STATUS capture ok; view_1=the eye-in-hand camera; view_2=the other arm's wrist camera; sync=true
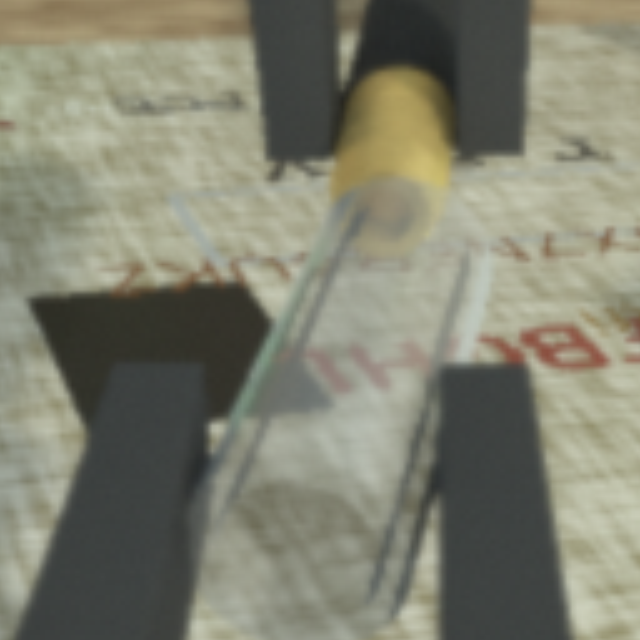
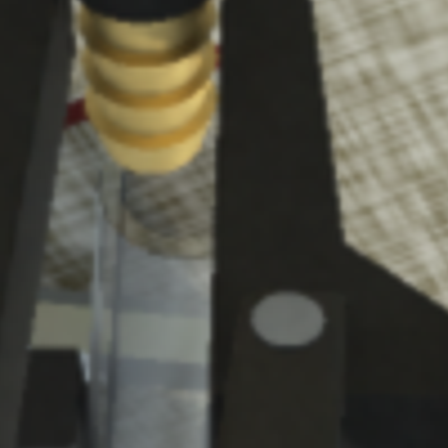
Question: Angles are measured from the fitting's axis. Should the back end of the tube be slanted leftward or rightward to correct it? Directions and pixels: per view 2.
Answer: It should be slanted rightward.
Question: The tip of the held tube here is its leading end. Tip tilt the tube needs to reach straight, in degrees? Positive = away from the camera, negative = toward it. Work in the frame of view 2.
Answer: -2°
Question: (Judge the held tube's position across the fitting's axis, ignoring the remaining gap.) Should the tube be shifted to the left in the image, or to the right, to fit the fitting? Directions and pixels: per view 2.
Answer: It should be shifted to the left.
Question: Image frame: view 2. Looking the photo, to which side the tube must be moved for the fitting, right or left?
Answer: Left
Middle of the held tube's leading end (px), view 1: (404, 260)
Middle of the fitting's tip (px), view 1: (383, 215)
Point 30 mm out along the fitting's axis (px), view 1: (355, 368)
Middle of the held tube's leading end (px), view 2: (183, 188)
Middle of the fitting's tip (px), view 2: (152, 133)
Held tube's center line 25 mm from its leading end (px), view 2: (169, 324)
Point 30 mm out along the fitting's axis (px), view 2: (161, 297)
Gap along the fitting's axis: 9 mm
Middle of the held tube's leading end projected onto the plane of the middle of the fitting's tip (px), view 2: (181, 132)
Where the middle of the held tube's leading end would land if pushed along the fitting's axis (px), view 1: (411, 216)
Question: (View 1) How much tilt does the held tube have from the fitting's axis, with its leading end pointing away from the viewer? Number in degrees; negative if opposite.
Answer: 2
